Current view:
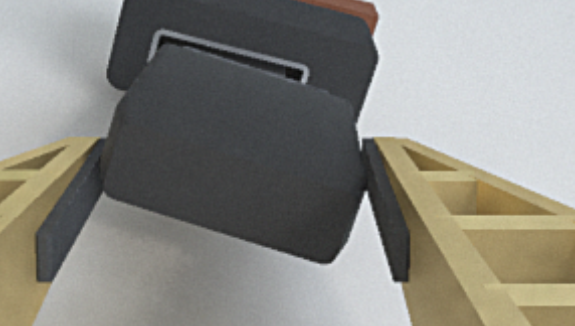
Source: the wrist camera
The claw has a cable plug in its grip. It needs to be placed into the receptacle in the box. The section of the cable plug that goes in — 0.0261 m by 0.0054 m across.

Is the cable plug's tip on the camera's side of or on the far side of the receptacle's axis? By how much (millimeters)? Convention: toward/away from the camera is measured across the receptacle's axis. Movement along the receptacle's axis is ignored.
camera's side, 0.4 mm

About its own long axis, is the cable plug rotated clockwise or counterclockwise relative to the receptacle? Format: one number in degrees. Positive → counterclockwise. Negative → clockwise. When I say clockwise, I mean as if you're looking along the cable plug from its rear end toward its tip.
-2

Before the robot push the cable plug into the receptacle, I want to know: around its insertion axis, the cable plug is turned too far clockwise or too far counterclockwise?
Too far clockwise

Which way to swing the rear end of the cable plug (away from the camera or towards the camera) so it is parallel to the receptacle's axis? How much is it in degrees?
away, 9°

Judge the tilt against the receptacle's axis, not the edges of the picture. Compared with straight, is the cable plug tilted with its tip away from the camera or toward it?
It's tilted with its tip away from the camera.

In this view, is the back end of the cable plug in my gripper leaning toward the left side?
Yes

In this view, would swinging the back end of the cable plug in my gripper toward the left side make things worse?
Yes

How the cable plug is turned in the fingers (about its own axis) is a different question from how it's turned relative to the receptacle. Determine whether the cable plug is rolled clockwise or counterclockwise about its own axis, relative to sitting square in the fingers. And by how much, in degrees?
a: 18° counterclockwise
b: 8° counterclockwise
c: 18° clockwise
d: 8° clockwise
c
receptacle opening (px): (228, 67)
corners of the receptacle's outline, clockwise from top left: (160, 33), (304, 70), (295, 99), (152, 63)
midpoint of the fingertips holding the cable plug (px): (237, 155)
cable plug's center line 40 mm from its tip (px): (232, 176)
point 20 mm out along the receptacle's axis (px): (223, 120)
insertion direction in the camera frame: [-0.02, -0.30, 0.95]
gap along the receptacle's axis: 6.7 mm
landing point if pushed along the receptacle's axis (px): (252, 66)
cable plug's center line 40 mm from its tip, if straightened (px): (249, 223)
